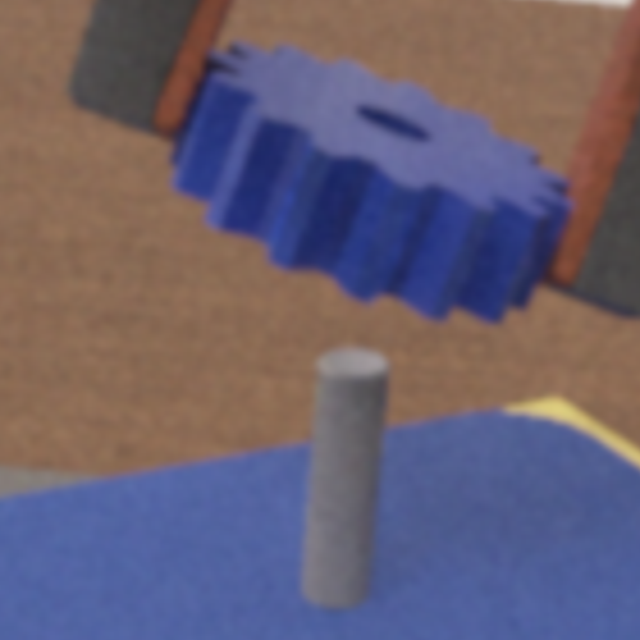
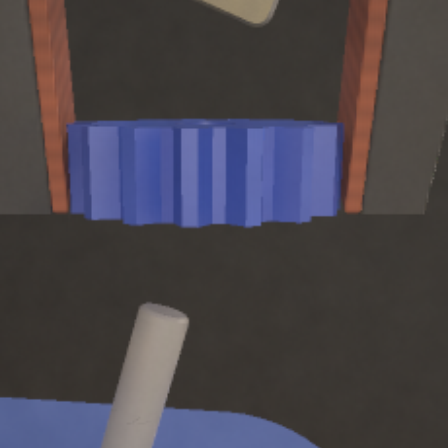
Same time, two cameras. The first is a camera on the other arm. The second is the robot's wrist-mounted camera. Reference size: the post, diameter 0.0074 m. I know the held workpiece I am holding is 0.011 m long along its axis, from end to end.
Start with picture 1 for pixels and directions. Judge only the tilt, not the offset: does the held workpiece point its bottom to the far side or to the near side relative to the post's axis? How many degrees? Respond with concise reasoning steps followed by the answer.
If it were straight, the held workpiece would be seen about 71° from end-on
It's seen about 73° from end-on
Its top leans 73 - 71 = 2° to the far side, so its bottom points to the near side
Final answer: Near side, 2 deg
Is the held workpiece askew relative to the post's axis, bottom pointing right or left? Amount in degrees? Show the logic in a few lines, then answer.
Bottom at (350, 229)
10 mm back along its center line: (388, 136)
If it were straight, that would be at (359, 130)
The difference has a component of 29.8 px right
At about 10.52 px/mm, that's 29.8 / 10.52 = 2.8 mm
Its top leans asin(2.8 / 10) = 16° that way, so its bottom points left
Final answer: Left, 16 deg
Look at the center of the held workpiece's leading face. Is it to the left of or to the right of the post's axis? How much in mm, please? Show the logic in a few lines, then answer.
Bottom at (350, 229), post at (355, 361)
Gap along the axis ≈ 15.0 mm
Pushed straight on, it lands at (338, 371)
Its miss has a component of 15.8 px left
Scale that way ≈ 9.98 px/mm
Offset = 15.8 / 9.98 = 1.6 mm
Final answer: Left, 1.6 mm
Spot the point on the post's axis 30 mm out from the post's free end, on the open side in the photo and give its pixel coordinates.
(380, 73)
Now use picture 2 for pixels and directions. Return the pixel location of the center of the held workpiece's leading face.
(205, 208)
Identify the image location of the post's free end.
(165, 310)
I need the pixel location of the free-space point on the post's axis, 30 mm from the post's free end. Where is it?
(226, 95)
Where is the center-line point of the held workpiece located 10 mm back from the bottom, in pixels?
(205, 133)
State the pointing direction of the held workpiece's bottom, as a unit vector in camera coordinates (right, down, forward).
[0.00, 0.94, 0.35]
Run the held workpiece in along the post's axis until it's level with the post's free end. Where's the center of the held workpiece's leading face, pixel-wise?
(175, 309)
